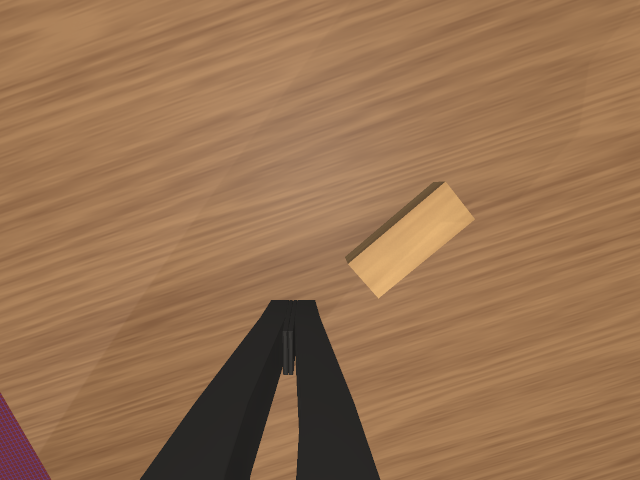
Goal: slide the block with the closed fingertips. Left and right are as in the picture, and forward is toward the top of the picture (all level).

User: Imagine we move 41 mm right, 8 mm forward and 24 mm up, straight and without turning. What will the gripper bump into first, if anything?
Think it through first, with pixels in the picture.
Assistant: Path of the gripper's tip: (293, 317) to (382, 322)
Height above the table: 10 mm to 34 mm
Nothing is in the way.
Answer: Nothing

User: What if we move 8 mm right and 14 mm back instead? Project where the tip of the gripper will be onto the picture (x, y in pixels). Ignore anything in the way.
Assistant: (309, 342)
